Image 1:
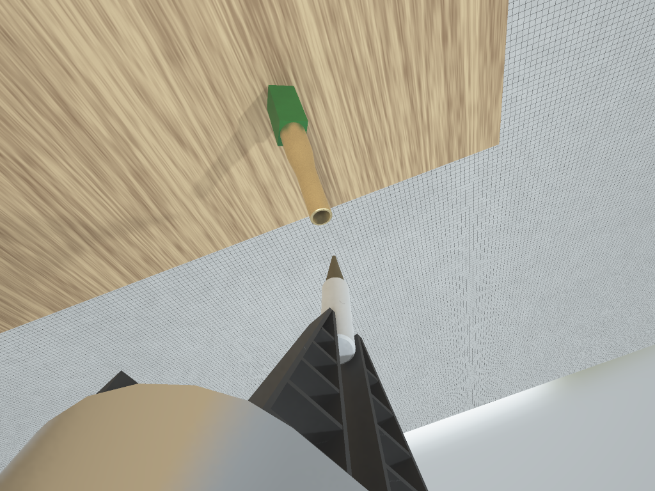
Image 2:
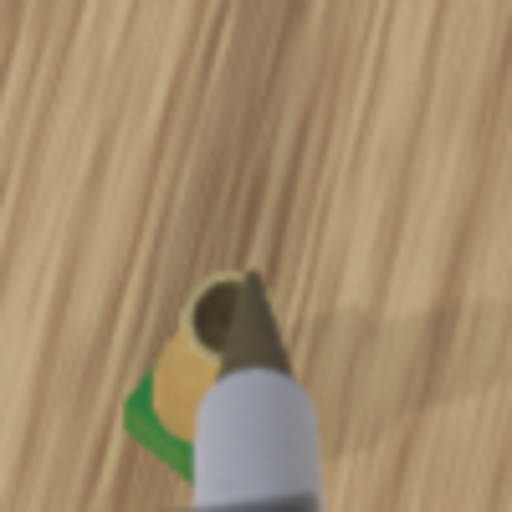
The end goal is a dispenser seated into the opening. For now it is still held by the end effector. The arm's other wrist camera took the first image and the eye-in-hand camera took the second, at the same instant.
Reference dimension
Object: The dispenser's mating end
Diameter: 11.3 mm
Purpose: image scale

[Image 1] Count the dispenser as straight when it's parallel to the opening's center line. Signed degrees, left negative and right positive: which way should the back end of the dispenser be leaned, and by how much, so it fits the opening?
+6°
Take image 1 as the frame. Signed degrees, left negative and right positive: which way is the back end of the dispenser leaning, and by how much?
-6°
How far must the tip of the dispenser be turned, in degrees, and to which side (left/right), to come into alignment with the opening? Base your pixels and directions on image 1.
6 degrees, left
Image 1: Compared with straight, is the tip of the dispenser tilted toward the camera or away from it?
The tip is tilted 31° away from the camera.
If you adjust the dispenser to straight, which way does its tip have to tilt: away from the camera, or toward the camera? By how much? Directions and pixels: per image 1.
Toward the camera, 31 degrees
